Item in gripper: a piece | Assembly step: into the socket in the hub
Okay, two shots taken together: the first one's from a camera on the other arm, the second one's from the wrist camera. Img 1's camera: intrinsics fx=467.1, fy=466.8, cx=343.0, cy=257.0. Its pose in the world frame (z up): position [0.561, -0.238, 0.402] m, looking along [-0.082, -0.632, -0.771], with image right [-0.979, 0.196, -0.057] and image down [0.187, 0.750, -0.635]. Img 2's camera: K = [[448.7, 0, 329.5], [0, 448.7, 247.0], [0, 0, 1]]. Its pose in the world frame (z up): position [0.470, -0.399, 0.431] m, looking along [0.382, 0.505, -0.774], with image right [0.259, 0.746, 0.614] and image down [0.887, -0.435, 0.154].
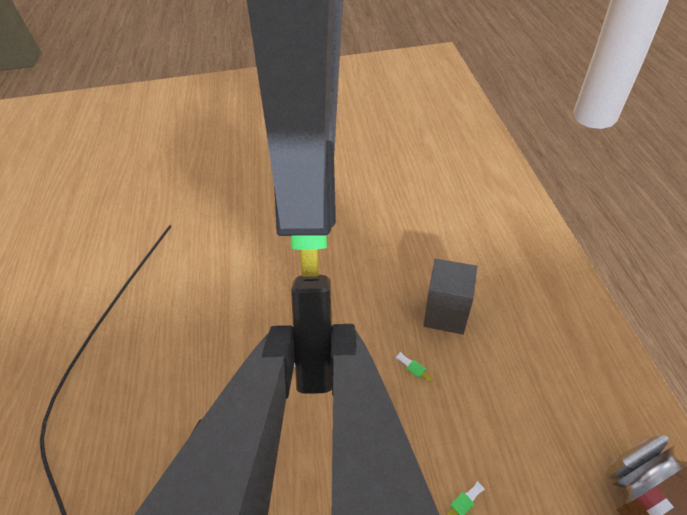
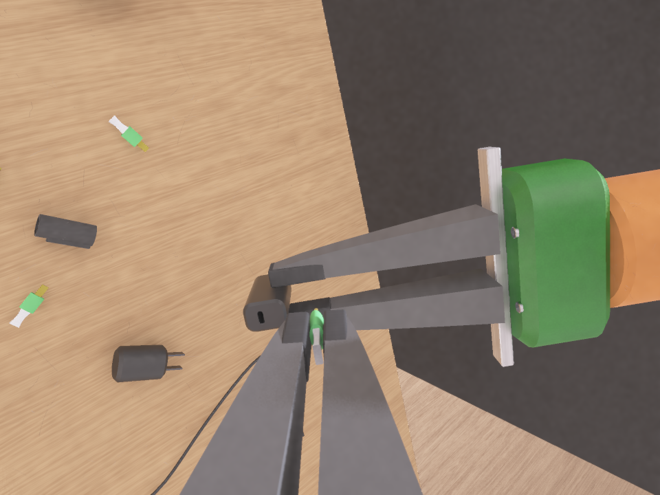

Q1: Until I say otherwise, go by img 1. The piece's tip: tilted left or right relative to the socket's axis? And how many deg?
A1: 0°

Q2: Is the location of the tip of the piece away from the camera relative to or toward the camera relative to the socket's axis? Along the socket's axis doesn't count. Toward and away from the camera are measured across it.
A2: Toward

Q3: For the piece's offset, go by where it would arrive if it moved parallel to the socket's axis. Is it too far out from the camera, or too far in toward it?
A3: Too far in toward the camera, 24 mm.

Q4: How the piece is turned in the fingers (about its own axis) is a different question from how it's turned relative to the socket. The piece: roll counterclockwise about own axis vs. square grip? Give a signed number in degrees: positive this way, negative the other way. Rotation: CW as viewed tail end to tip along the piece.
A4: +5
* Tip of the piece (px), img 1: (310, 275)
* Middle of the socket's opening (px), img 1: (311, 279)
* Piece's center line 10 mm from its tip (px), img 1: (308, 242)
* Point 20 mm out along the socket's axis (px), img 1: (308, 223)
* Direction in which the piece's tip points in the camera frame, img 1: [0.02, 0.97, 0.26]
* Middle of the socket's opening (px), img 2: (260, 317)
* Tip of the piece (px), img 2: (316, 313)
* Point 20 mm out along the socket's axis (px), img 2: (255, 338)
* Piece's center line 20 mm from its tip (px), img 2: (317, 335)
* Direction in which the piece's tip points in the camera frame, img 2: [-0.04, -0.25, 0.97]
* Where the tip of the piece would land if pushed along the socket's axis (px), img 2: (316, 305)
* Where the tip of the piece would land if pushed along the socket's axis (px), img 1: (311, 303)
